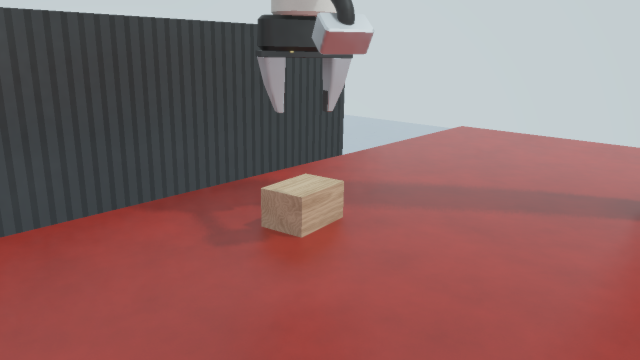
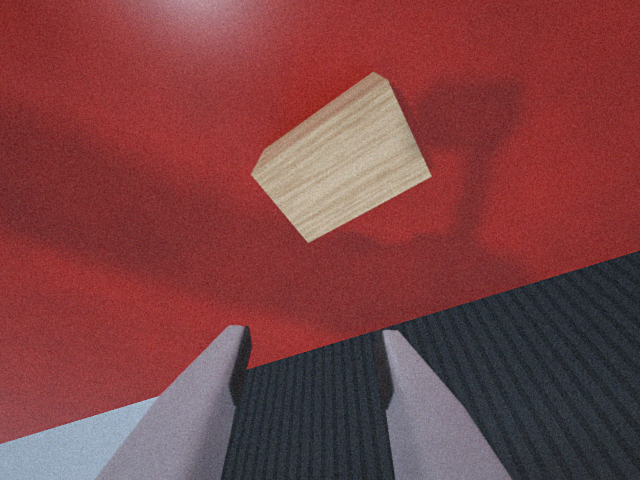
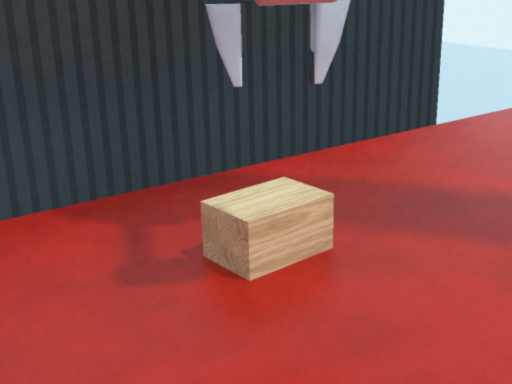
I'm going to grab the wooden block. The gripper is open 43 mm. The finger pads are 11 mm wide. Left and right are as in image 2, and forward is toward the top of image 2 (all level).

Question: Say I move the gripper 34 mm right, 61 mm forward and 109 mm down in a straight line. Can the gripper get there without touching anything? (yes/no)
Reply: no
